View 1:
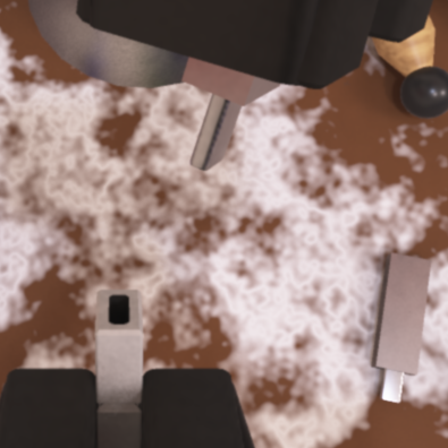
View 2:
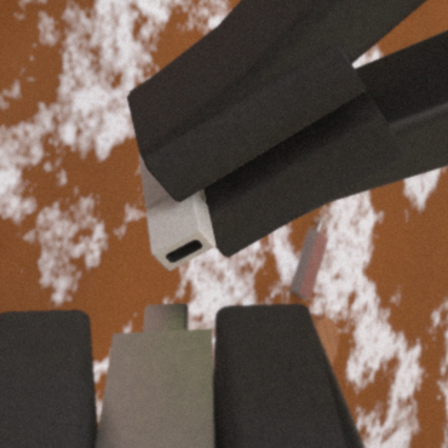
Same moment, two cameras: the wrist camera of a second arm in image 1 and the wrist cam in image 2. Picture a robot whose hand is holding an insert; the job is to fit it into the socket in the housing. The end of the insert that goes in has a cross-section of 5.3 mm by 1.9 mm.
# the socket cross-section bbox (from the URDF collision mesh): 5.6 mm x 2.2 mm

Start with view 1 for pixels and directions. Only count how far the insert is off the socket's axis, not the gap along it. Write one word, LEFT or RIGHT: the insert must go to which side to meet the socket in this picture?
LEFT

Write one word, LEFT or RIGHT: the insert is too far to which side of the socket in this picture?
RIGHT

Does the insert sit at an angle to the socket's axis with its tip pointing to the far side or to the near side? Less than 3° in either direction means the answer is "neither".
neither

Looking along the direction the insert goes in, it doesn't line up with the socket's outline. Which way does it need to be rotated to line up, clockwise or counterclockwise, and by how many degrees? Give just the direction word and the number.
counterclockwise 28

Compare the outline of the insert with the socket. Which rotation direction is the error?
Clockwise

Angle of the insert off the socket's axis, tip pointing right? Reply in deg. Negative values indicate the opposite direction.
-15

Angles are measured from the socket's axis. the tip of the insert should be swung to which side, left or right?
right
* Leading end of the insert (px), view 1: (206, 161)
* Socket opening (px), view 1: (119, 309)
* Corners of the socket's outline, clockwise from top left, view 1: (108, 294), (129, 294), (129, 324), (108, 324)
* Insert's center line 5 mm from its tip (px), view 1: (222, 114)
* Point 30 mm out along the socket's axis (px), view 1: (119, 26)
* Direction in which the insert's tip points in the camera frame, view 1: [-0.26, 0.87, 0.41]
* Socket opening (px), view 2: (184, 251)
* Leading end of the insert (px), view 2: (167, 310)
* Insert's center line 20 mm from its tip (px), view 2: (159, 430)
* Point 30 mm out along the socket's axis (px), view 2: (216, 436)
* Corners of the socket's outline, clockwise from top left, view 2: (163, 255), (196, 237), (204, 246), (171, 264)
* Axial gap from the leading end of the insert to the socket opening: 17 mm
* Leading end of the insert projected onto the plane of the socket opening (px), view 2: (154, 216)
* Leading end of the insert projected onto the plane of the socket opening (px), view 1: (198, 310)

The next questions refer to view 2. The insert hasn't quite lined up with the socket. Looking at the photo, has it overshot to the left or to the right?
It has overshot to the left.

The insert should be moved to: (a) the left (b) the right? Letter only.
b

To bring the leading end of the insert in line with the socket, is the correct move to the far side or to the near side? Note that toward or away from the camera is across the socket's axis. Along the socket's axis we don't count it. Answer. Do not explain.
Far side

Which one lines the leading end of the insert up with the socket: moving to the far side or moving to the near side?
Far side
